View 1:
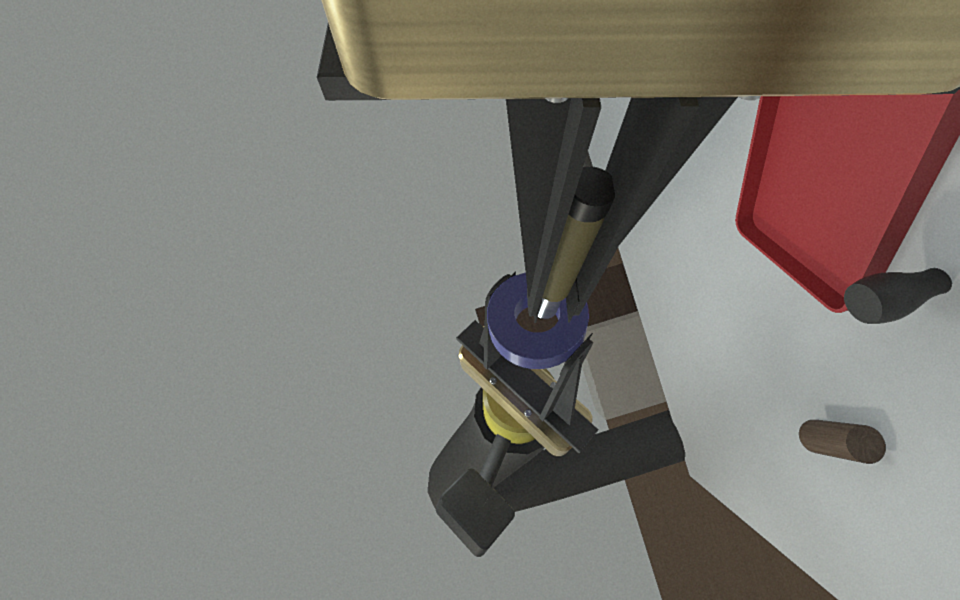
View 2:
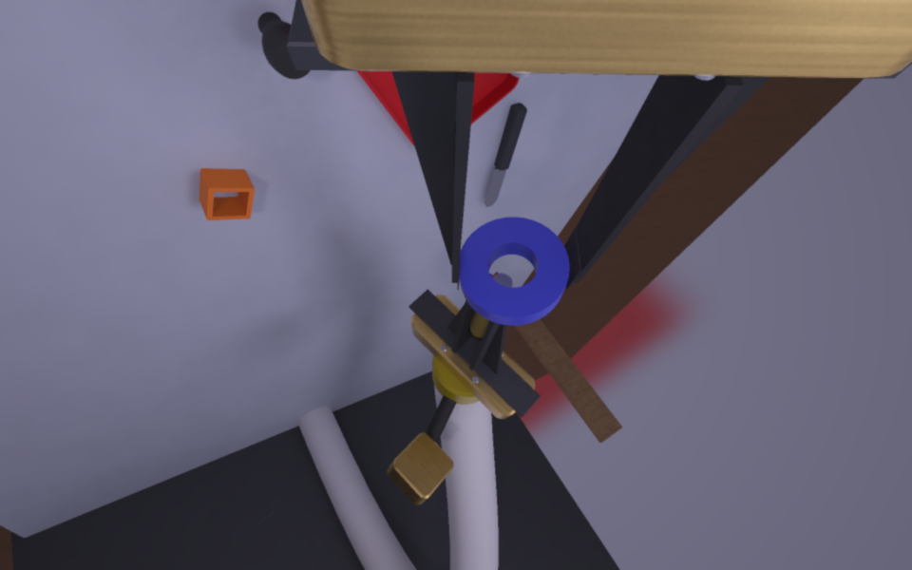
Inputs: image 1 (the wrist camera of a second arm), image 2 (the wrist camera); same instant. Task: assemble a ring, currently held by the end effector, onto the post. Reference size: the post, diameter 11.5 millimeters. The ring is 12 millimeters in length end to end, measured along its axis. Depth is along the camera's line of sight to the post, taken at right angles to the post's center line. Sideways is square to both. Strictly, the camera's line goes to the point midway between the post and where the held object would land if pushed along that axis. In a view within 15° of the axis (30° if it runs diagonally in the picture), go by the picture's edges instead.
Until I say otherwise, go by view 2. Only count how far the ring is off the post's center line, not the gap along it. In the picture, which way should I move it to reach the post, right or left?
left
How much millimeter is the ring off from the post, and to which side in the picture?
2 mm to the right
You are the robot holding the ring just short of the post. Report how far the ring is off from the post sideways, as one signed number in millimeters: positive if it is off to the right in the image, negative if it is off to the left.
+2 mm
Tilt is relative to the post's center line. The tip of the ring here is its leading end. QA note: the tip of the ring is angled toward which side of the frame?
Right
